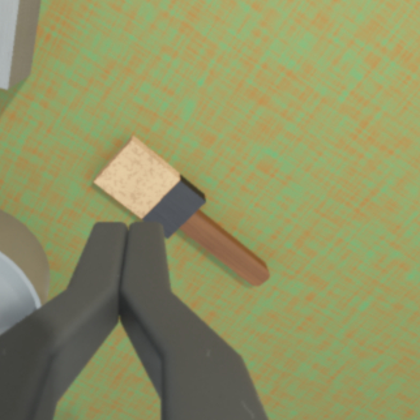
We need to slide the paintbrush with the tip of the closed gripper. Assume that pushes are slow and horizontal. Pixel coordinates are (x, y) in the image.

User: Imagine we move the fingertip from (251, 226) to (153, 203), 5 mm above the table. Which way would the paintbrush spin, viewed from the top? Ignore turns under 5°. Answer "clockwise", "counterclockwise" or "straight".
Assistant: straight
